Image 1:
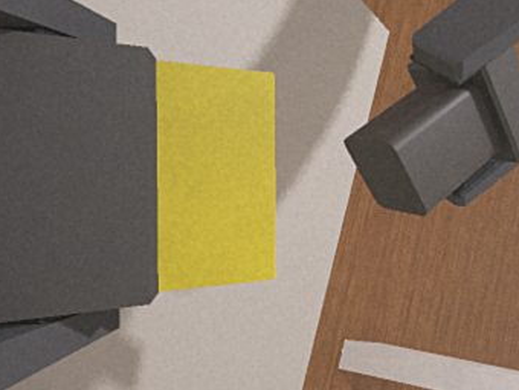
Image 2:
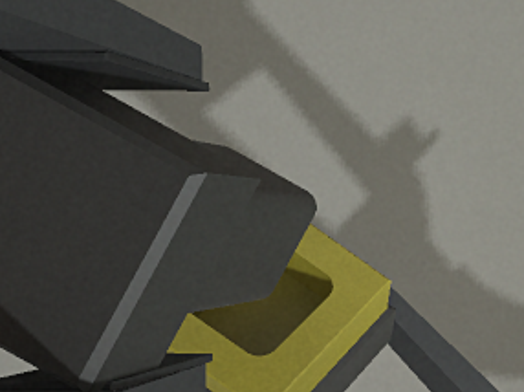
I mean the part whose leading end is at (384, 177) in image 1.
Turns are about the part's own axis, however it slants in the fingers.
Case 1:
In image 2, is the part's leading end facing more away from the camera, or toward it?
Away

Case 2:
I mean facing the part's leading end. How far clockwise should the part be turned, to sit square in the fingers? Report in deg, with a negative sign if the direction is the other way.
29

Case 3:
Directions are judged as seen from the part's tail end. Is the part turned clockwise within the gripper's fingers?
Yes

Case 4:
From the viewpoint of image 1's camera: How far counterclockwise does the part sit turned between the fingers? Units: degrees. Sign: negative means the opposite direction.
29

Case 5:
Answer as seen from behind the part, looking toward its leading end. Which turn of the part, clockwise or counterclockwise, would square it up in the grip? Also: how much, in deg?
Counterclockwise, 29°
